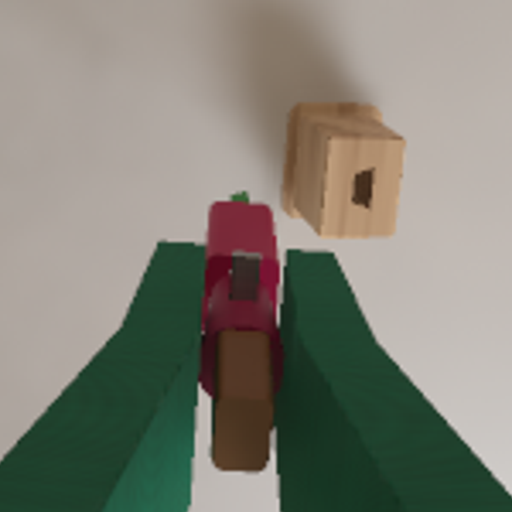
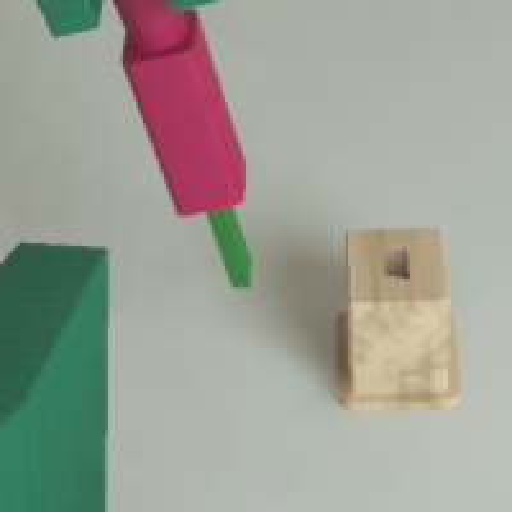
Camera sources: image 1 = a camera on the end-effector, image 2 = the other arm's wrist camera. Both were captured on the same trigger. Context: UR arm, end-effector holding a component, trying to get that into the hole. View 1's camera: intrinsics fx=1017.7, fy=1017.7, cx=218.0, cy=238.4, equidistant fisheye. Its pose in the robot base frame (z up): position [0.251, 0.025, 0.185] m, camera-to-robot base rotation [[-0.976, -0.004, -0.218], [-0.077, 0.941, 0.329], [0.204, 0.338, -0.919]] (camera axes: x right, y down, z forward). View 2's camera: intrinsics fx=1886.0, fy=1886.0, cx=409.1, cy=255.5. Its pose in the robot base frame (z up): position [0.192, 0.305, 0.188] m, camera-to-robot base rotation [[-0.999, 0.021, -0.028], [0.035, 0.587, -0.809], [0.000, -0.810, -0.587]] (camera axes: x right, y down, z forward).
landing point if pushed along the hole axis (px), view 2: (242, 282)
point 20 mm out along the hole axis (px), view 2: (395, 153)
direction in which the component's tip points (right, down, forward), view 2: [0.22, 0.79, 0.57]
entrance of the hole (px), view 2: (396, 264)
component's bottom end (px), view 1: (238, 208)
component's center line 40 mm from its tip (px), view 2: (164, 49)
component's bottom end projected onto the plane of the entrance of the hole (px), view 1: (237, 206)
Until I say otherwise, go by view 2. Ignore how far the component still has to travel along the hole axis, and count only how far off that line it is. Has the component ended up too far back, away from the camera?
No
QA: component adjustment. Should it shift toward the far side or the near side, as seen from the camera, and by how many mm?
Far side, 3.2 mm
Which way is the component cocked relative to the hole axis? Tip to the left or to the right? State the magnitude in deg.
right, 13 deg
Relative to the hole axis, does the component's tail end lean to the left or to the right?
left
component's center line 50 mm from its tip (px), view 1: (240, 322)
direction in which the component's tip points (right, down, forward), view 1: [0.01, -0.32, 0.95]
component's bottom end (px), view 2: (242, 277)
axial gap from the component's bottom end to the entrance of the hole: 0.9 mm
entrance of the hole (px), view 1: (362, 188)
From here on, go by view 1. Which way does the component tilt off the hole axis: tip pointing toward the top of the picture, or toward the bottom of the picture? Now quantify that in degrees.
down, 1 deg
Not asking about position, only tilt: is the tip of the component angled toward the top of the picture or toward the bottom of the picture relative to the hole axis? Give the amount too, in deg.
down, 1 deg
